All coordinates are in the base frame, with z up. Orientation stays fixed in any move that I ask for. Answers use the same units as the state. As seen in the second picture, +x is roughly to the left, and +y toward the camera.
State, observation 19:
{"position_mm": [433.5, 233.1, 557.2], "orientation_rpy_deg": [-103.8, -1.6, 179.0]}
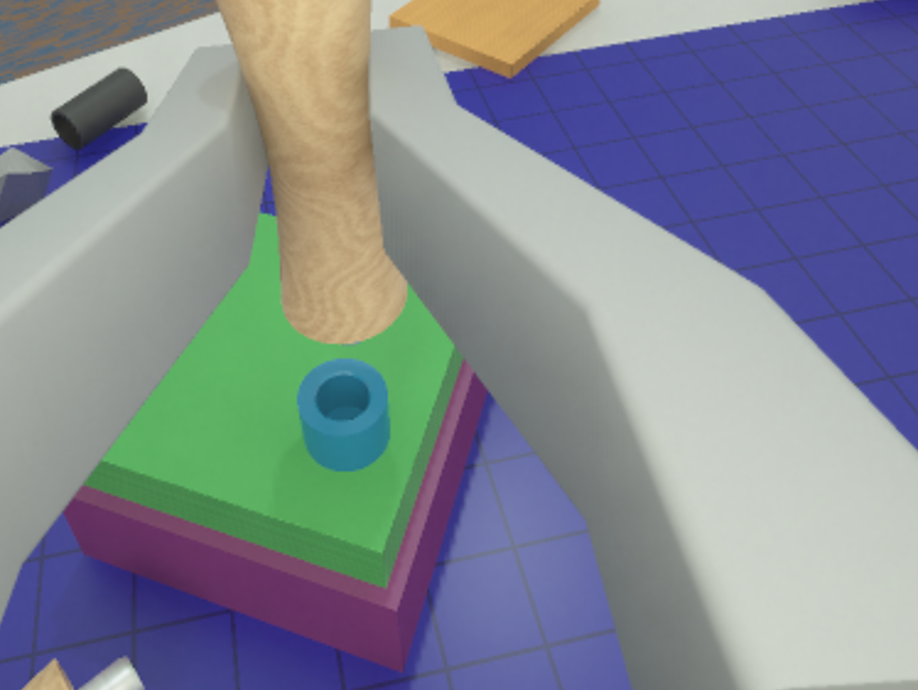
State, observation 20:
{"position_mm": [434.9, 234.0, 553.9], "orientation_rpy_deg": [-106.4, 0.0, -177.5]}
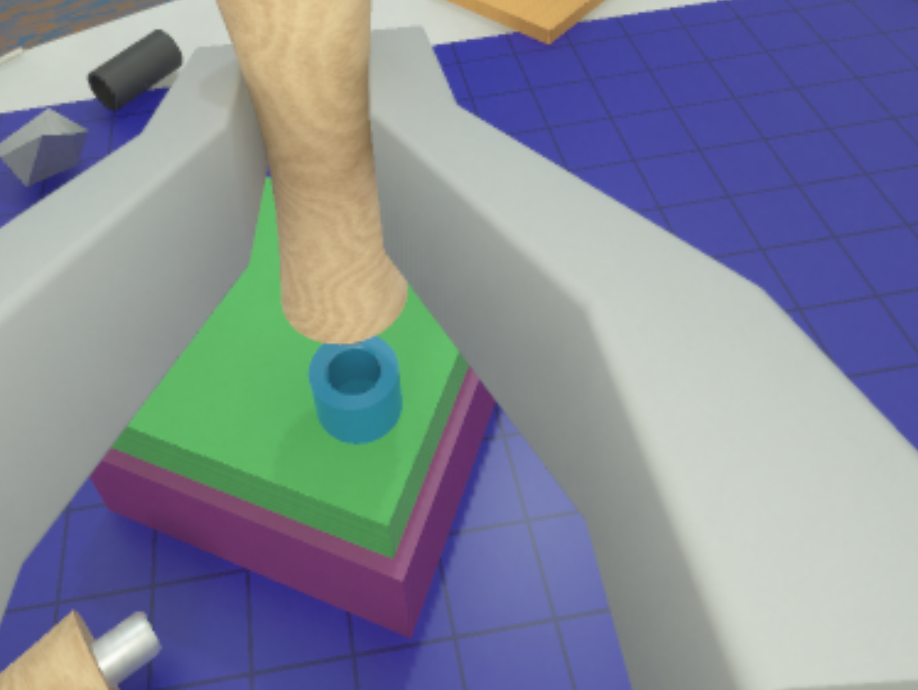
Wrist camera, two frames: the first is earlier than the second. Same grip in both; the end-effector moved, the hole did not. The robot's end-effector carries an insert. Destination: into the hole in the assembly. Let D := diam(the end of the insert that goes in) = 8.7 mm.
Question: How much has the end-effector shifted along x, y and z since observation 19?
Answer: [1.4, 0.9, -3.3]
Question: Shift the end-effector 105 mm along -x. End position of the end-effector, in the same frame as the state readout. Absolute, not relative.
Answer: [329.9, 234.0, 553.9]
